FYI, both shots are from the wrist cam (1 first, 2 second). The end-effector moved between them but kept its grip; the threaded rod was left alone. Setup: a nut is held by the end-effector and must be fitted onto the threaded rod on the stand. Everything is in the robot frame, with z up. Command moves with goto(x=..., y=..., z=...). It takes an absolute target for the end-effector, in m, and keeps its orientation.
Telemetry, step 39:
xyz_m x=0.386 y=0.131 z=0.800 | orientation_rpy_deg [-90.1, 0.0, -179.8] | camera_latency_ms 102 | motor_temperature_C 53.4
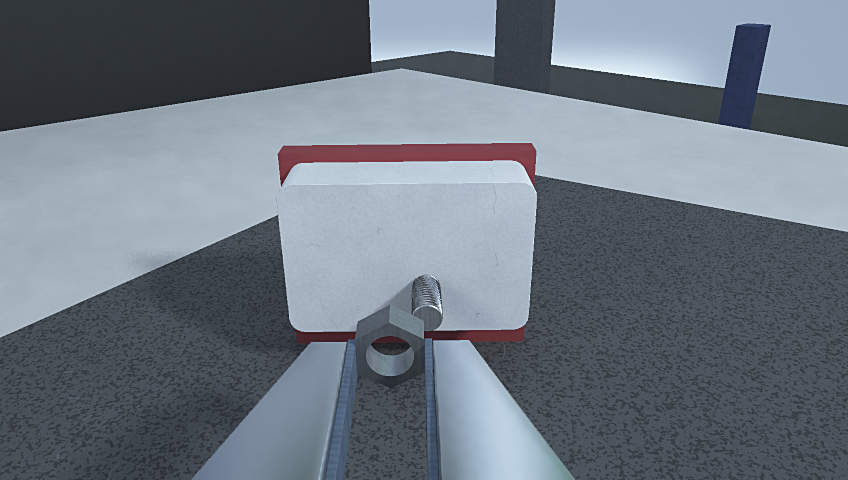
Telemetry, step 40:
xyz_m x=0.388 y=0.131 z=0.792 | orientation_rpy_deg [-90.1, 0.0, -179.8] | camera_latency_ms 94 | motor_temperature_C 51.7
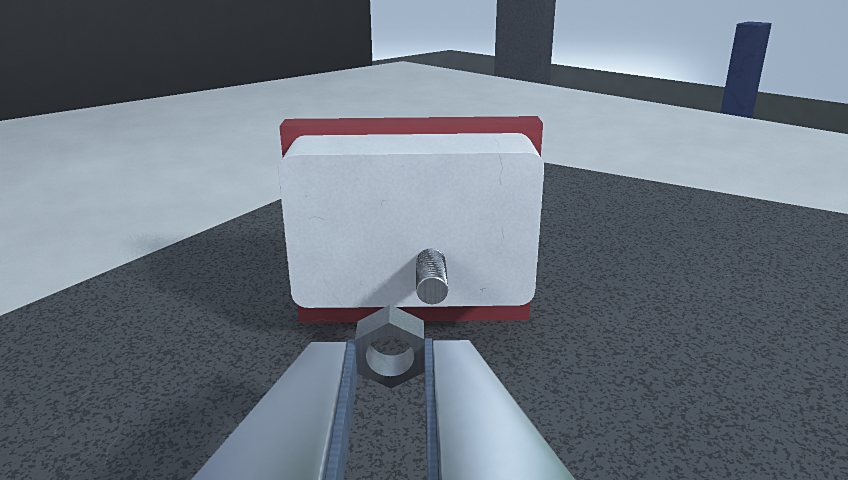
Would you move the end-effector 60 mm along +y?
goto(x=0.388, y=0.191, z=0.792)
